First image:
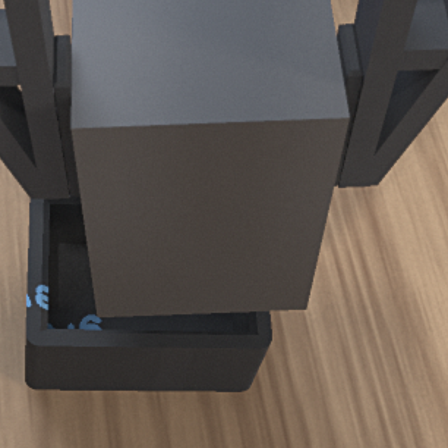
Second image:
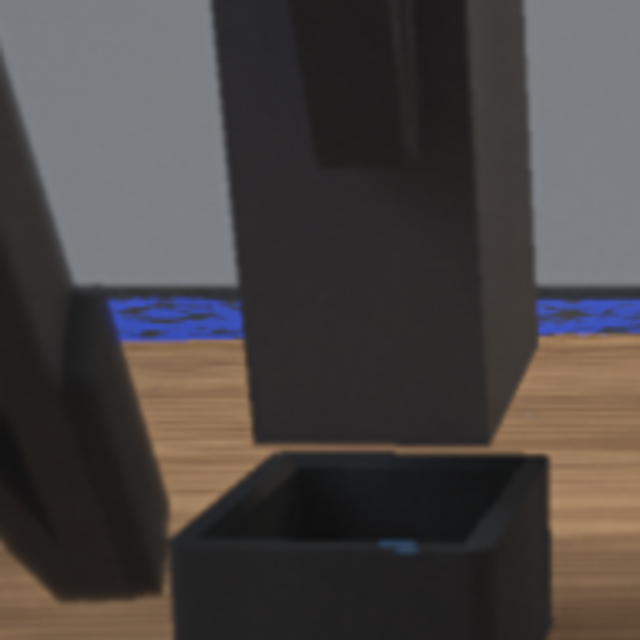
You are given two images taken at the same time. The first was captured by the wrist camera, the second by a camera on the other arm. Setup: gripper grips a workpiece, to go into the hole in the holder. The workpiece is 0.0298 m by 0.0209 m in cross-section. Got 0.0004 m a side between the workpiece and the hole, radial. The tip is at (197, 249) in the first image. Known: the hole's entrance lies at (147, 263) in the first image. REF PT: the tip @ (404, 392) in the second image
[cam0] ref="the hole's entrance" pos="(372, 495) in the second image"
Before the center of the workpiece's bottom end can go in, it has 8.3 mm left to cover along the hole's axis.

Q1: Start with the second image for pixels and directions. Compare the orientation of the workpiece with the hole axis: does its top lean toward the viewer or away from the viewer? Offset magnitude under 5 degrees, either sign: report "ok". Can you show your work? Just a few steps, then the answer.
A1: If it were straight, the workpiece would be seen about 79° from end-on
It's seen about 72° from end-on
Its top leans 79 - 72 = 7° toward the viewer, so its tip points away from the viewer
Answer: toward
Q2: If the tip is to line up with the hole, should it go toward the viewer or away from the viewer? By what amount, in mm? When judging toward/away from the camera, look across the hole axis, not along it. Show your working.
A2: The second image: tip at (404, 392), hole at (372, 495)
The first image: tip at (197, 249), hole at (147, 263)
Let g be the gap along the axis, d the offset away from the second image's camera, and s the offset to the right in the second image
s ≈ 3.3 mm
In the second image it looks 9.4 mm out along the axis: 0.97 g + 0.23 d = 9.4
In the first image it looks 6.8 mm across the axis (right is positive): 0.91 d + 0.42 s = 6.8
Solving: g = 8.3 mm, d = 5.9 mm
Answer: toward, 5.9 mm
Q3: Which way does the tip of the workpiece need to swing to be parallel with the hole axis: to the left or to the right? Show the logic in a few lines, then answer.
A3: Tip at (404, 392)
10 mm back along its center line: (397, 287)
If it were straight, that would be at (400, 284)
The difference has a component of 3.4 px to the left
At about 10.99 px/mm, that's 3.4 / 10.99 = 0.3 mm
Its top leans asin(0.3 / 10) = 2° that way, so its tip points to the right
Answer: left
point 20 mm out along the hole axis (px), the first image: (162, 194)
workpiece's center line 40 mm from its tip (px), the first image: (203, 81)
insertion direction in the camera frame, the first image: [-0.10, 0.54, 0.83]
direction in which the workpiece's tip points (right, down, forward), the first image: [0.02, 0.55, 0.84]
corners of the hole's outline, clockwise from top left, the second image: (208, 536), (299, 457), (515, 460), (458, 541)
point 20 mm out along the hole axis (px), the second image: (363, 276)
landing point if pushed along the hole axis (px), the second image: (408, 479)
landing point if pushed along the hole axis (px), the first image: (190, 275)
